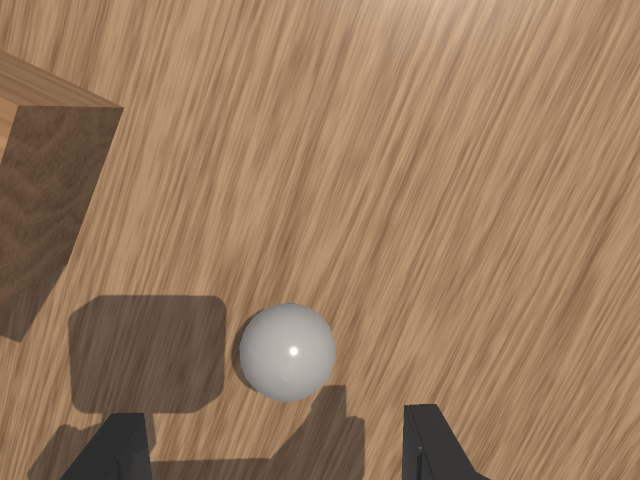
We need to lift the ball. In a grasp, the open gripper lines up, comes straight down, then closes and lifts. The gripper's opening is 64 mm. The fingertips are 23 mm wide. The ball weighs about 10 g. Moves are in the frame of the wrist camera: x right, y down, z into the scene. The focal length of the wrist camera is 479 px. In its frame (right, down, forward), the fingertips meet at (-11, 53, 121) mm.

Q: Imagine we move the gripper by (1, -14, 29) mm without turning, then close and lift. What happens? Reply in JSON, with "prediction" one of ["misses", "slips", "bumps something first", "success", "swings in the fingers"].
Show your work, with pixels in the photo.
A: Open fingertips: (184, 367) and (389, 362)
Their height above the table: 27 mm
Way in: clear.
The fingers overlap it by 5 mm from their tips.
They meet a corner or a slope.
That's too steep for friction to hold.
Answer: {"prediction": "slips"}

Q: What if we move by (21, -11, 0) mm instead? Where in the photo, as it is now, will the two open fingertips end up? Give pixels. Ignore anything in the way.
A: (233, 407) and (485, 400)

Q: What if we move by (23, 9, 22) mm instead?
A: (252, 450) and (465, 443)

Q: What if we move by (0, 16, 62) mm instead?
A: (207, 422) and (374, 417)
